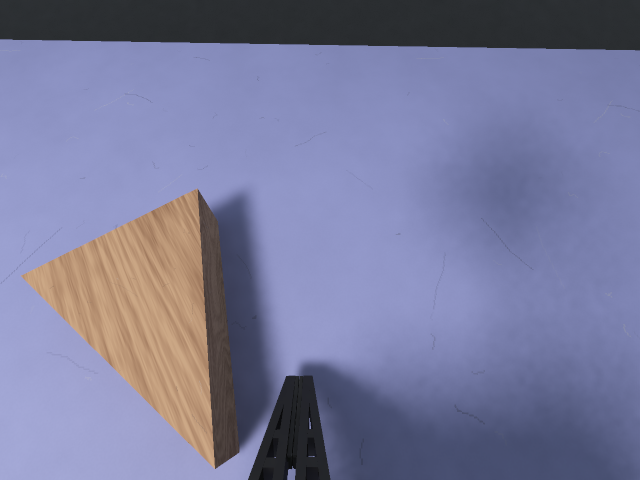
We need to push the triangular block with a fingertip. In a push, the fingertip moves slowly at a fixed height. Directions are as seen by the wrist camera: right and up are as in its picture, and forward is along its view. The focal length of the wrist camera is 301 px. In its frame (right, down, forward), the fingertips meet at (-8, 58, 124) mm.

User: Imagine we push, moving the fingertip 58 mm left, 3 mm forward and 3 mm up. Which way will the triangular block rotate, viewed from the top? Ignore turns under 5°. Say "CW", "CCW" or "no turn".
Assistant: CW
